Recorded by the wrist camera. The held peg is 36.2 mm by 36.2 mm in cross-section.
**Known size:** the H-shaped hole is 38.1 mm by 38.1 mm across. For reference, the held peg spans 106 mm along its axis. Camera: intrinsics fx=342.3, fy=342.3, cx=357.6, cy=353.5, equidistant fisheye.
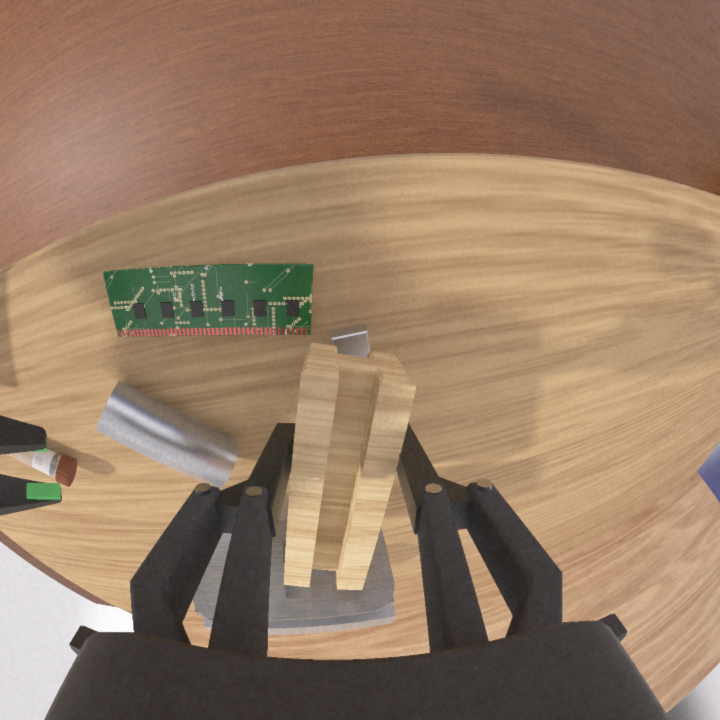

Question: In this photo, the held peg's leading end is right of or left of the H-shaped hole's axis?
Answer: Right
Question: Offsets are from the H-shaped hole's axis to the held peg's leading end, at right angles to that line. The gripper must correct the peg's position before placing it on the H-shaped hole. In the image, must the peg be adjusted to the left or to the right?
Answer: To the left
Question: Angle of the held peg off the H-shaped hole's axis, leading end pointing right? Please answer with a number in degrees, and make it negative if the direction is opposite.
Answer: -11
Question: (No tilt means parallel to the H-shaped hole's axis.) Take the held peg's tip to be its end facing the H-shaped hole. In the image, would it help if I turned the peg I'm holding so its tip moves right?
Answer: Yes
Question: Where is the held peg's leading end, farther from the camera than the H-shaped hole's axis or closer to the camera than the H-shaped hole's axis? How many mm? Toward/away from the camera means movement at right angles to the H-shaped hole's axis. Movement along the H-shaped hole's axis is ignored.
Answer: Closer, 4 mm
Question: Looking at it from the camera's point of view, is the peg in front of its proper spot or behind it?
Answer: front
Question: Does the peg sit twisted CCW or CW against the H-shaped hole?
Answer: It sits twisted 7° CW.
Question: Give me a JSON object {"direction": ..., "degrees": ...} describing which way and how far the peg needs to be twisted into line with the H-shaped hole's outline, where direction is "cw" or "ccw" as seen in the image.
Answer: {"direction": "ccw", "degrees": 7}
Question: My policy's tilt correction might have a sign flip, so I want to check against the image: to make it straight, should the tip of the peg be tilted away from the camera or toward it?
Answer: The tip should be tilted away from the camera.
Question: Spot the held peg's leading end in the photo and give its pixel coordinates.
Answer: (322, 561)
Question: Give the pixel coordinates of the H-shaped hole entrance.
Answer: (318, 564)
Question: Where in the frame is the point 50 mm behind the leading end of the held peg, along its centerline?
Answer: (335, 487)
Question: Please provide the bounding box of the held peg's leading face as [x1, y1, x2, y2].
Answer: [286, 536, 358, 589]
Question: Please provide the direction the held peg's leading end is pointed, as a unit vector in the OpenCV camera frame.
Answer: [-0.16, 0.95, 0.25]
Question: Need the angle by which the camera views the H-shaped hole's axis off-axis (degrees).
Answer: 21°
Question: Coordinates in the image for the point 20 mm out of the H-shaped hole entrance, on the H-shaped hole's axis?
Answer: (316, 550)
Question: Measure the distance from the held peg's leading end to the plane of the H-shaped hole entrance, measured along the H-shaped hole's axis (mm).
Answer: 14 mm
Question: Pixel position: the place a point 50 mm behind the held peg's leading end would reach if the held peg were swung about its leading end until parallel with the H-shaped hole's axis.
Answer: (316, 517)
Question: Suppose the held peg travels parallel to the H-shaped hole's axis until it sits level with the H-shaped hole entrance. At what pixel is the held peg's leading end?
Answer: (324, 570)
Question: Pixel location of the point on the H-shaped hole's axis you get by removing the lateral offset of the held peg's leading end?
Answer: (316, 555)
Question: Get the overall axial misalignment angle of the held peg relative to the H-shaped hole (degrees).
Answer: 21°
